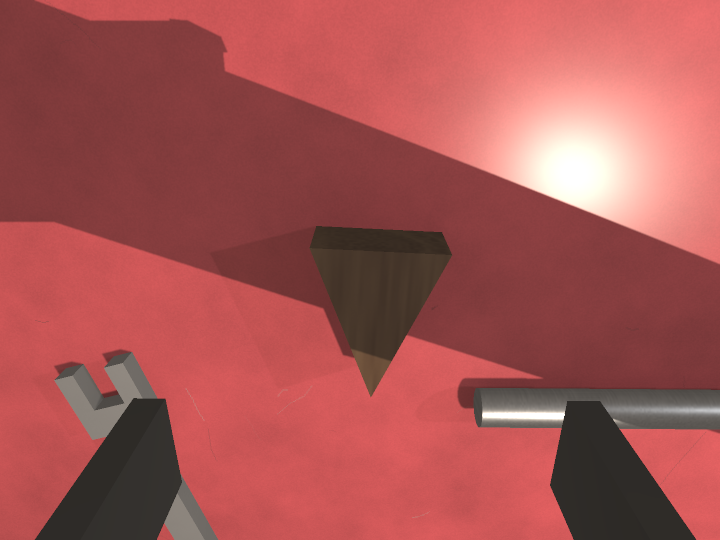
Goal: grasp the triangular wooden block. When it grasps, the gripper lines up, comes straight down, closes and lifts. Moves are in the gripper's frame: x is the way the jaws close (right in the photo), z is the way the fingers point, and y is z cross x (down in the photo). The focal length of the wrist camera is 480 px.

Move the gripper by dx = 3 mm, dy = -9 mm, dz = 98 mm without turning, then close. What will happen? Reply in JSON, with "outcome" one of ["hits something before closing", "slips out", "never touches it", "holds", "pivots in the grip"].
{"outcome": "holds"}

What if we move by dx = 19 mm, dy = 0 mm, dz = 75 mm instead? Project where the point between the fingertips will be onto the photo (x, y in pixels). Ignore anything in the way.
(421, 279)

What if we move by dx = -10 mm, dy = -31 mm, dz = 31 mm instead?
(321, 237)

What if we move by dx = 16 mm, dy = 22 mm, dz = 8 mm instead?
(435, 488)

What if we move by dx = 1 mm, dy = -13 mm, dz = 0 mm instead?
(371, 383)
